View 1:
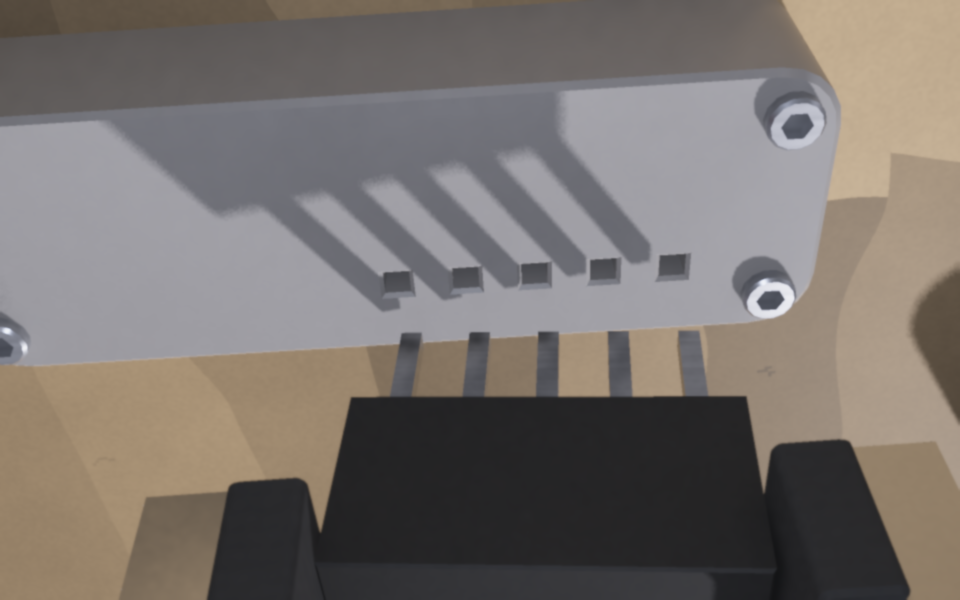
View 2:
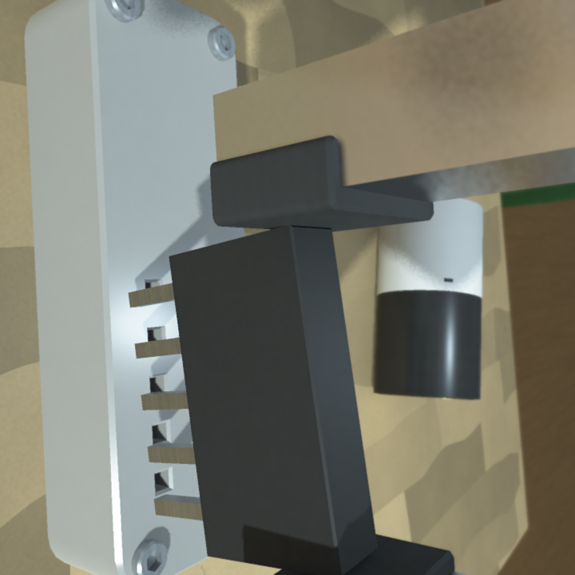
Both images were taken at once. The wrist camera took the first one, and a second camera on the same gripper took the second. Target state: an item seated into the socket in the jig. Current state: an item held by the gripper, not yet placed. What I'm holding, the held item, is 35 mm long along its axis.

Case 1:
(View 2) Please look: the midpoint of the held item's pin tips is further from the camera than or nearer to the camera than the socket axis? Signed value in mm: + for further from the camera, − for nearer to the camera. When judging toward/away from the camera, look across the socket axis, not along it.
-5.7

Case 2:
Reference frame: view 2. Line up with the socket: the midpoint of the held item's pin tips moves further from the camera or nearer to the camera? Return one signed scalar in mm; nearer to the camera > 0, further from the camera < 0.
-5.7

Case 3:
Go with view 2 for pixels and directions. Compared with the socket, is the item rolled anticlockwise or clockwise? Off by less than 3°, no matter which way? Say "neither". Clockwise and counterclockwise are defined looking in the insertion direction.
neither

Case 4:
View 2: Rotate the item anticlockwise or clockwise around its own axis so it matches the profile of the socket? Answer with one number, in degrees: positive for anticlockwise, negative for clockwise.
-1

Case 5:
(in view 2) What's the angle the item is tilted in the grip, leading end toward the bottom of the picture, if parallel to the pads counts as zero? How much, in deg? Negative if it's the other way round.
+6

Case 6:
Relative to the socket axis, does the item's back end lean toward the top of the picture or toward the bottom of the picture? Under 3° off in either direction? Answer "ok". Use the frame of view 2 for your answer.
Up

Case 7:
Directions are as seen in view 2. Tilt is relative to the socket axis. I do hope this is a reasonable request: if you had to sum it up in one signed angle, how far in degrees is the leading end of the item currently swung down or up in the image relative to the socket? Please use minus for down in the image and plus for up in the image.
-5°

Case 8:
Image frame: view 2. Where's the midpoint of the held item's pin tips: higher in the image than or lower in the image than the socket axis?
Lower

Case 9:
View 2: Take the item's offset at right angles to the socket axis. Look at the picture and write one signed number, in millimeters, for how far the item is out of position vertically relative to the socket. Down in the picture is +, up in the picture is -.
+2.6 mm

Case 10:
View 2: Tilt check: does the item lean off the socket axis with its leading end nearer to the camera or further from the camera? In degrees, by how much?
Further, 1°

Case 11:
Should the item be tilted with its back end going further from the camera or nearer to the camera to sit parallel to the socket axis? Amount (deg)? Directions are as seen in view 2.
Further, 1°

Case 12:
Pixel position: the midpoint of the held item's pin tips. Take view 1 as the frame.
(548, 339)

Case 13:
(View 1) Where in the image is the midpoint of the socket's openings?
(534, 275)

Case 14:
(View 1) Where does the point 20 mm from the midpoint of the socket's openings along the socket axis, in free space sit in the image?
(548, 397)

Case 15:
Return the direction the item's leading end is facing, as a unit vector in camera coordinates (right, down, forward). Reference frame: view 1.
[0.07, -0.64, 0.77]

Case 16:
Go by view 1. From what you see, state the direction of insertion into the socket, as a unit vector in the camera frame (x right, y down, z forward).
[-0.03, -0.63, 0.77]

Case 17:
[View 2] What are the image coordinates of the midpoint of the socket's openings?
(159, 386)

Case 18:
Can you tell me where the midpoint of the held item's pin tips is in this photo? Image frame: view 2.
(147, 401)

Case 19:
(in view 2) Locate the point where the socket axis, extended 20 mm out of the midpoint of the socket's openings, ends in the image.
(248, 393)

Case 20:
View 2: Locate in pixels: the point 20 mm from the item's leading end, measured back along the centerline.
(242, 396)

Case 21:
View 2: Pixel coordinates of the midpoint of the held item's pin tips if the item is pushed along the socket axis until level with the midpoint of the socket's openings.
(130, 399)

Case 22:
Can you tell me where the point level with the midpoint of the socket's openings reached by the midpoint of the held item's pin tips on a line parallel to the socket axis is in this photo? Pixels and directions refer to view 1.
(545, 315)
